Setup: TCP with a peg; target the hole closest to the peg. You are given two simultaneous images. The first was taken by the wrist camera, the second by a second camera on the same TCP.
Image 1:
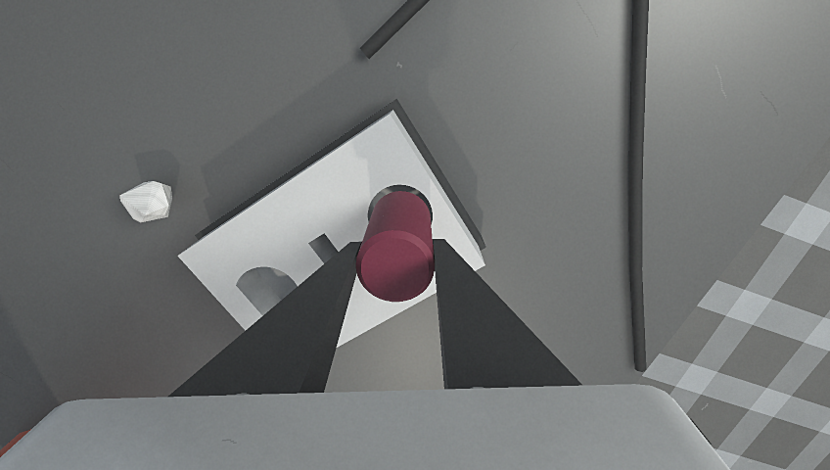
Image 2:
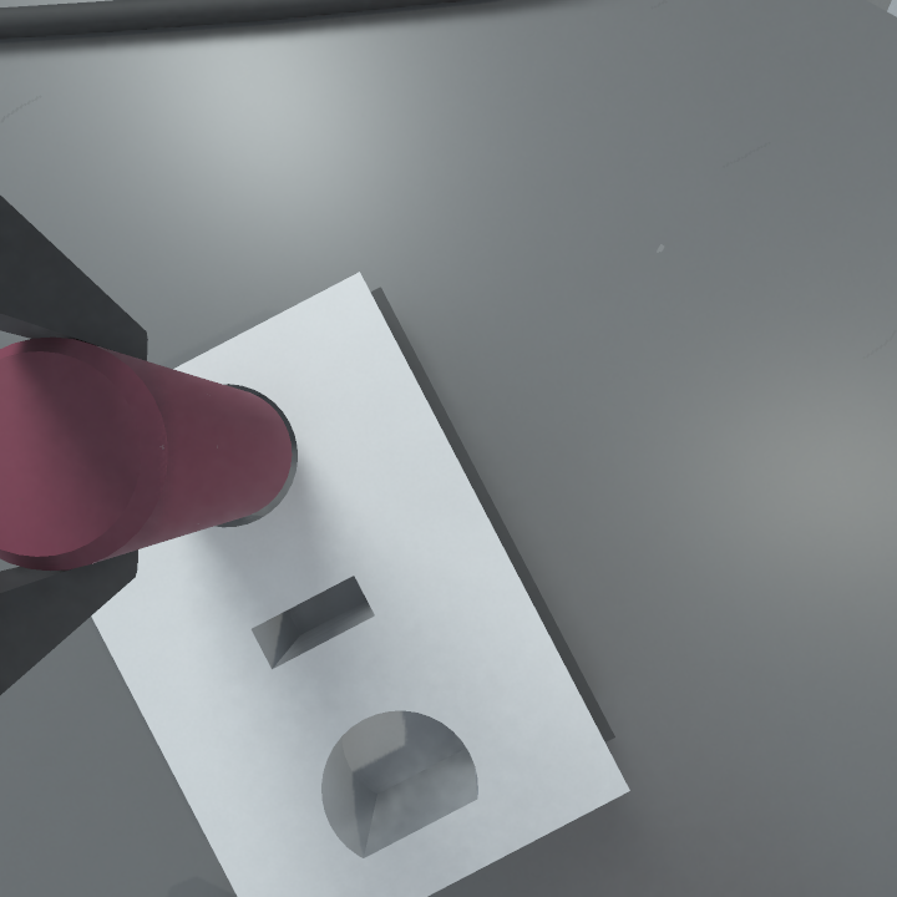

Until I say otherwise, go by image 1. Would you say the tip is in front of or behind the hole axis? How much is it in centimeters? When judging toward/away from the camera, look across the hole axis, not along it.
0.08 cm behind

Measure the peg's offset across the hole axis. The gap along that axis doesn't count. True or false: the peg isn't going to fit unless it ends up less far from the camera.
True
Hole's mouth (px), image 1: (400, 216)
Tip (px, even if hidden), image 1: (401, 218)
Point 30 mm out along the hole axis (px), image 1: (397, 240)
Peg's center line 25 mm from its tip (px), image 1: (398, 237)
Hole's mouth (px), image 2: (226, 455)
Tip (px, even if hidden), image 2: (230, 453)
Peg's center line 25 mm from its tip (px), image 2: (171, 453)
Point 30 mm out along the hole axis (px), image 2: (150, 456)
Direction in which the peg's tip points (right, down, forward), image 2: [0.00, 0.00, 1.00]
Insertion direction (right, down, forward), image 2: [0.00, 0.00, 1.00]
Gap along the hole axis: 0.02 cm
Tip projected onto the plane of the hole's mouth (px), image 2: (230, 453)
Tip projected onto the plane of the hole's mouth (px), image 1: (401, 218)
